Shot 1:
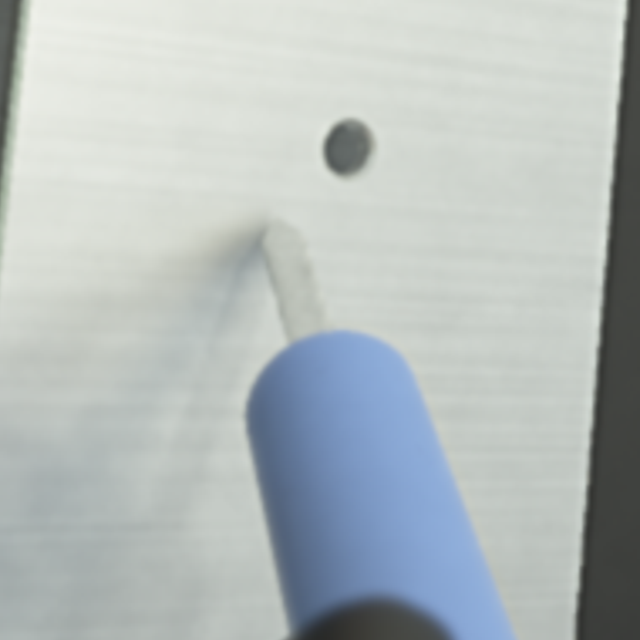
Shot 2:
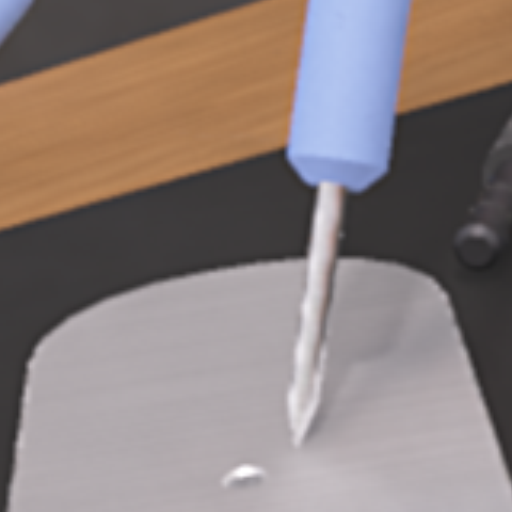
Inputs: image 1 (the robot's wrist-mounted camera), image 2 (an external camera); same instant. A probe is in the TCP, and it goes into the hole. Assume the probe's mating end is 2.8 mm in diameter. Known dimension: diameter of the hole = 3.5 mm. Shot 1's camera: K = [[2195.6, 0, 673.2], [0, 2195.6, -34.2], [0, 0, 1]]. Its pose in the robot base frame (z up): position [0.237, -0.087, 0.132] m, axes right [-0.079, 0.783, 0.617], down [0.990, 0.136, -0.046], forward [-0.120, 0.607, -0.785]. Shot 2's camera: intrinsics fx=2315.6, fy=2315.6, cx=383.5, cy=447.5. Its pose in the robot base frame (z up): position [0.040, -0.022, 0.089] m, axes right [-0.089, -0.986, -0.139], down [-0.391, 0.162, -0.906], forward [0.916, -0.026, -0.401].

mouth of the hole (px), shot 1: [349, 150]
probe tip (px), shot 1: [276, 220]
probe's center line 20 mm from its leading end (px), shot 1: [316, 356]
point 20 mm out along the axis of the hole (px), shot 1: [519, 156]
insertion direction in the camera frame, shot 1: [-0.62, 0.05, 0.79]
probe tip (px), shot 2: [296, 445]
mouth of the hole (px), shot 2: [245, 478]
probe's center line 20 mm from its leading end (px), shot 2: [326, 233]
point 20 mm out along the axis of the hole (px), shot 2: [208, 273]
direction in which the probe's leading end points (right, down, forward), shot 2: [-0.14, 0.99, 0.01]
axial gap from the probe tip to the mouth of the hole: 0.2 mm
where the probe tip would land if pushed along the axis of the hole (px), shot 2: [296, 448]
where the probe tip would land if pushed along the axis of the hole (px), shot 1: [274, 220]
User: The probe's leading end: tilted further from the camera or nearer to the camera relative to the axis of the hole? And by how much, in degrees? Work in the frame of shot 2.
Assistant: nearer, 22 deg
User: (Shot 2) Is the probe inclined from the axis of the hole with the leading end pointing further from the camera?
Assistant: no
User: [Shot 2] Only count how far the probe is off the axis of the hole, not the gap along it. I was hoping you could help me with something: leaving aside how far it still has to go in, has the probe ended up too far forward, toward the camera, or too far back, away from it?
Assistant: back
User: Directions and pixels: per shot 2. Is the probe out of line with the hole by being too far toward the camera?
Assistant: No
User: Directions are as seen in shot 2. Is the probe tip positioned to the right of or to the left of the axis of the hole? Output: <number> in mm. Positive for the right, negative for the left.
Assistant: 5.2
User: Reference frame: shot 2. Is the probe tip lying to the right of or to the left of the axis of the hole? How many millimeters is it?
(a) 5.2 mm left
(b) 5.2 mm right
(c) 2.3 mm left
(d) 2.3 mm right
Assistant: b
